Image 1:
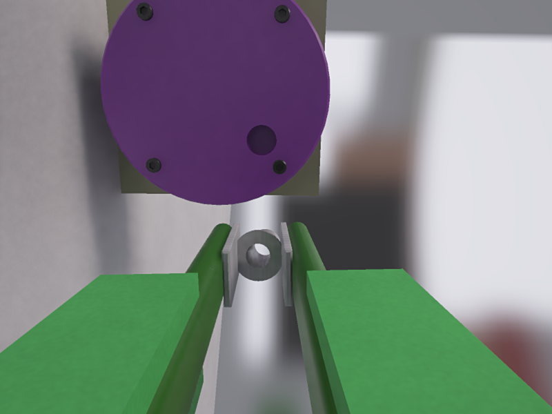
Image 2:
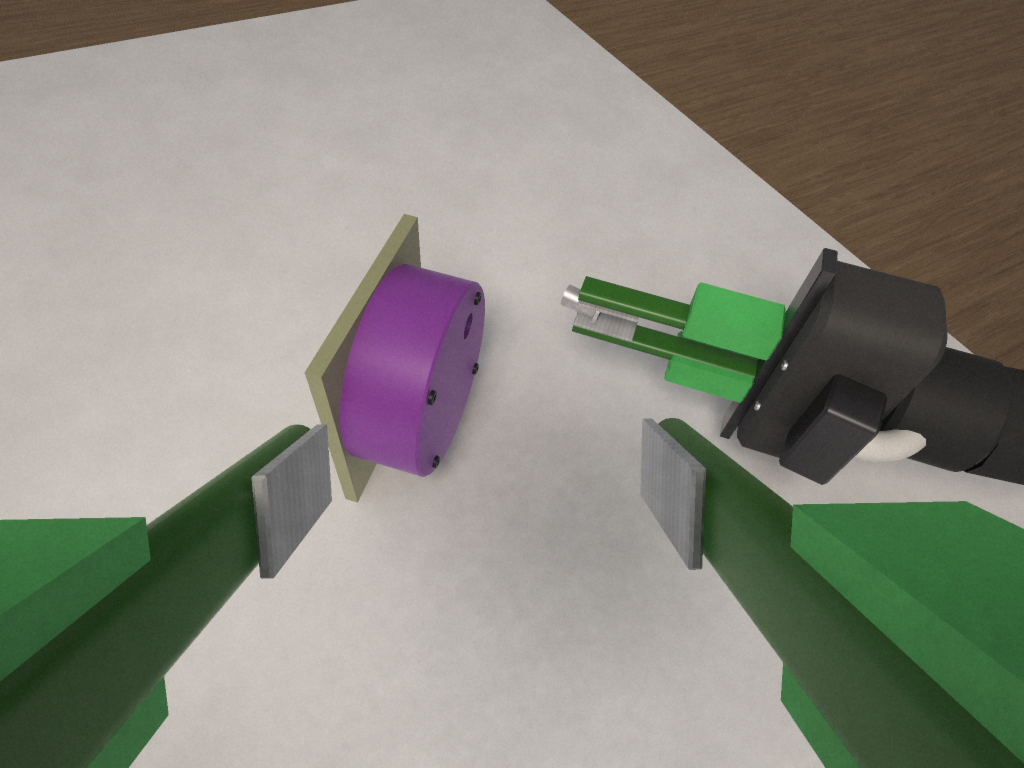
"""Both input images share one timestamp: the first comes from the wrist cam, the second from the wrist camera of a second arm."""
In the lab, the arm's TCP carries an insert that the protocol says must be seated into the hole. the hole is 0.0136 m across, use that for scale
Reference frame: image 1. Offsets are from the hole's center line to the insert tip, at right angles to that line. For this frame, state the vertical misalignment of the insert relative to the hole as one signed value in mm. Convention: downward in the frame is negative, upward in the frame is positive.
-35.7 mm

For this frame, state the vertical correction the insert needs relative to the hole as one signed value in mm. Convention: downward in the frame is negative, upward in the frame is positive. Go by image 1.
+35.7 mm

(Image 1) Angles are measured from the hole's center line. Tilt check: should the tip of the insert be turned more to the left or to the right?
left

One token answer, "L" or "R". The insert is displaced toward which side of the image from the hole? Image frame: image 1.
R

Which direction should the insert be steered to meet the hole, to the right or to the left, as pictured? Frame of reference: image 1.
It should be steered to the left.

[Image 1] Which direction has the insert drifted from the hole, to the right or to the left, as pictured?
It has drifted to the right.

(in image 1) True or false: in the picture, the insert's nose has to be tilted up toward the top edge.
True

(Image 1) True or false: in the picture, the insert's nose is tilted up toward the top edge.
False

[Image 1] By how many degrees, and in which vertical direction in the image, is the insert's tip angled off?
9° down
